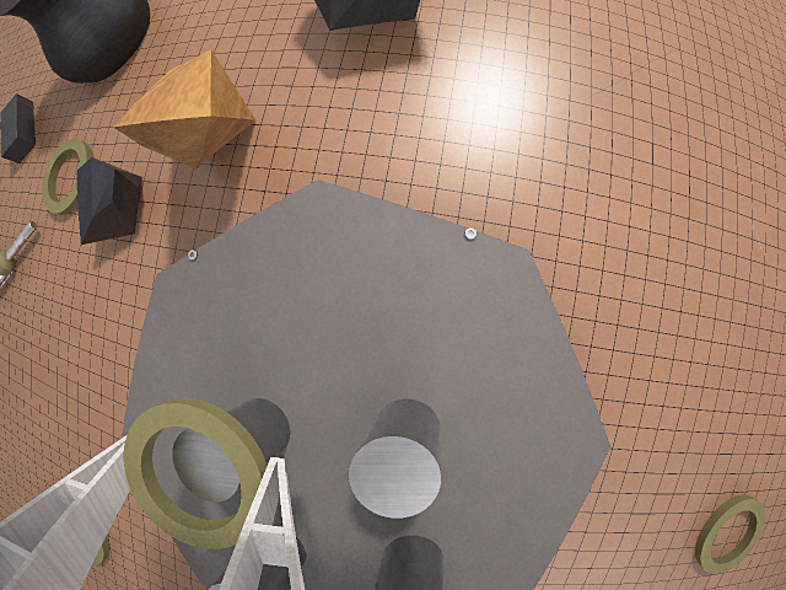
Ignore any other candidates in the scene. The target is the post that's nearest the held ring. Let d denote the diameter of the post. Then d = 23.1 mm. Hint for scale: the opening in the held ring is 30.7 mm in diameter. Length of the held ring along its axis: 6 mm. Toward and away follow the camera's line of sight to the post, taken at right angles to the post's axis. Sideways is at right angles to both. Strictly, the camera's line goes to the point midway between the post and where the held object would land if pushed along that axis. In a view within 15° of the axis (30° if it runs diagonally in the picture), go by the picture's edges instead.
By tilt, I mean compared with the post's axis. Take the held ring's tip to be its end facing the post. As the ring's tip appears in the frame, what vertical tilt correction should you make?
Tip tilted down
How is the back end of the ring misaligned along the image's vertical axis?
Tilted down
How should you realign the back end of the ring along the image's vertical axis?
Tilt it up
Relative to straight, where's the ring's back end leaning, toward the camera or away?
It's leaning toward the camera.
